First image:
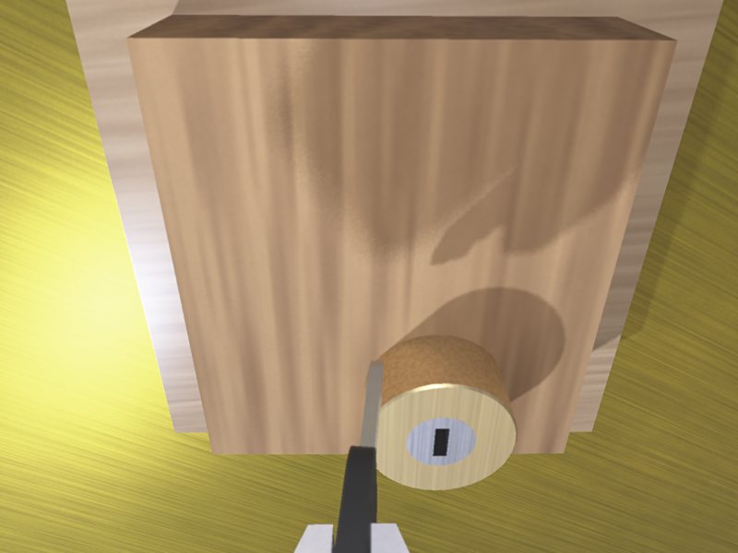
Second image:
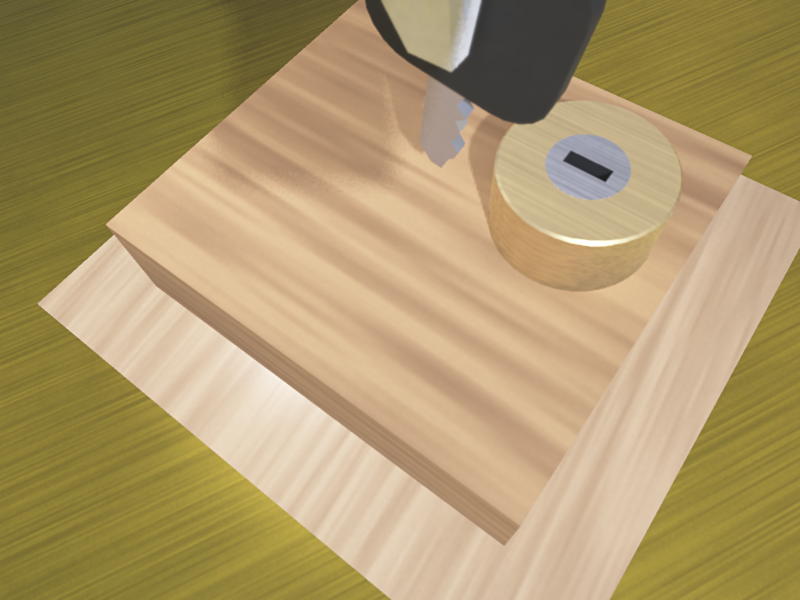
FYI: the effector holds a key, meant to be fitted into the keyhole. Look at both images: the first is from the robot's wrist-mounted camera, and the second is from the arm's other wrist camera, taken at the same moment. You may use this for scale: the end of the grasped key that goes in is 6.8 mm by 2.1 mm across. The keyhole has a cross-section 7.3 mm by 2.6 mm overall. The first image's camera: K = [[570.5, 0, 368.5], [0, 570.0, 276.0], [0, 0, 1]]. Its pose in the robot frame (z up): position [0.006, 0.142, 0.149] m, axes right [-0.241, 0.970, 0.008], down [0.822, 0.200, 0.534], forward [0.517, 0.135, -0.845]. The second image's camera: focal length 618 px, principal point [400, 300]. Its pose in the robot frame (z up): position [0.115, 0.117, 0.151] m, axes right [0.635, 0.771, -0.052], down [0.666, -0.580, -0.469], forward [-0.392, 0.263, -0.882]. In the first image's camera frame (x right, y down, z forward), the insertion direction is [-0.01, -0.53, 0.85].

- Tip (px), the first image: [377, 364]
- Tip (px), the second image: [439, 159]
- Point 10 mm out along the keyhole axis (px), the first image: [447, 488]
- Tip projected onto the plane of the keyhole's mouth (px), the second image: [439, 161]

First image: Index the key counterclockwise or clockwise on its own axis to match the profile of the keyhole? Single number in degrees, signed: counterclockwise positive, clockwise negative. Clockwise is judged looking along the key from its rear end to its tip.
-1
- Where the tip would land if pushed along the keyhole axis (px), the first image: [377, 363]

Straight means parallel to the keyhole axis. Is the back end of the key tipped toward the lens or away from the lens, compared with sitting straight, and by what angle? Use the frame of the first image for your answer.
Away from the lens, 10°

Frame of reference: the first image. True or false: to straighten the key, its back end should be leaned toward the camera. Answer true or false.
true
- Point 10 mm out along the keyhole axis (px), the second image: [603, 118]
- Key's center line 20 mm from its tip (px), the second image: [455, 77]

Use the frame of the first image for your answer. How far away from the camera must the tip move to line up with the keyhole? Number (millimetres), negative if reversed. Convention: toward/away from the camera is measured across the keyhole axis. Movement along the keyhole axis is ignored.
20

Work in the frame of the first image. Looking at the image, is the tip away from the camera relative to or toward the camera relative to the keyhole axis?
Toward
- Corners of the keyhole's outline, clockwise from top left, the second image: [570, 150], [613, 171], [605, 182], [562, 161]
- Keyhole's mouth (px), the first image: [441, 442]
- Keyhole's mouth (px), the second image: [587, 166]
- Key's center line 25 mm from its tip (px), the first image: [362, 512]
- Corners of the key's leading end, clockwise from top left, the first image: [371, 360], [383, 361], [383, 369], [371, 368]

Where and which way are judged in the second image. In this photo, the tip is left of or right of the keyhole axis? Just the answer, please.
Left

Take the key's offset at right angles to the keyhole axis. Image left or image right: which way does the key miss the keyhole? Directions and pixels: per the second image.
Image left
